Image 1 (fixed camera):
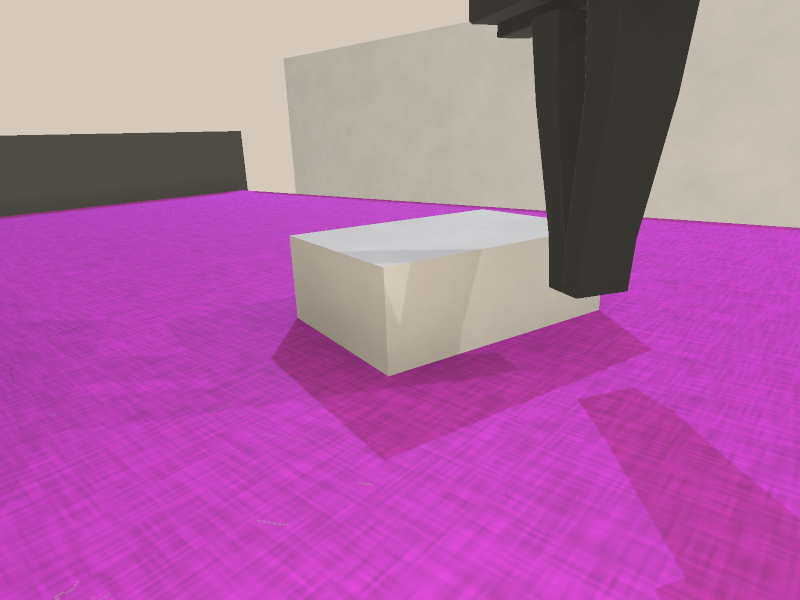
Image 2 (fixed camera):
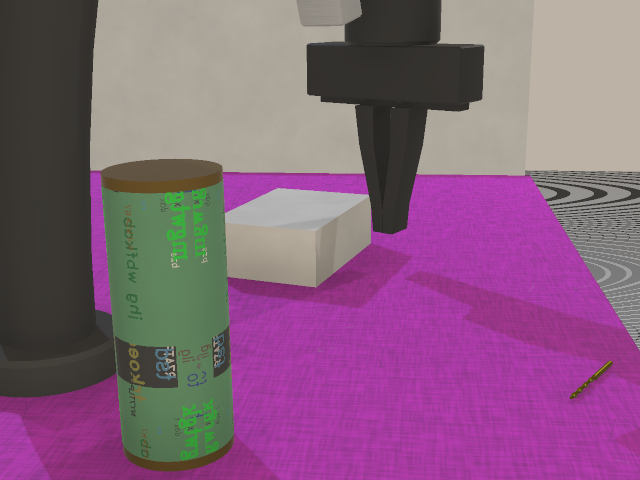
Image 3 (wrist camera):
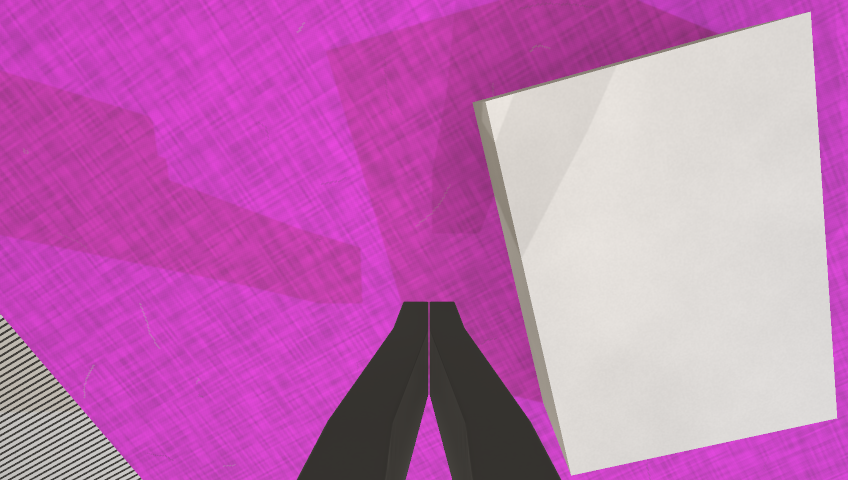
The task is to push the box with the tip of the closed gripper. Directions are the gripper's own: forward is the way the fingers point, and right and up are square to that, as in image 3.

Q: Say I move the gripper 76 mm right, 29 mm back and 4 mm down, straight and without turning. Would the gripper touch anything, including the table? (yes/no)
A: yes

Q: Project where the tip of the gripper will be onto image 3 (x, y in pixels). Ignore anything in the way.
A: (688, 389)

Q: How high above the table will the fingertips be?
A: 58 mm

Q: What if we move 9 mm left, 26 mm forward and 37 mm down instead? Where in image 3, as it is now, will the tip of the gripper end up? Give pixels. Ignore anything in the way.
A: (408, 387)
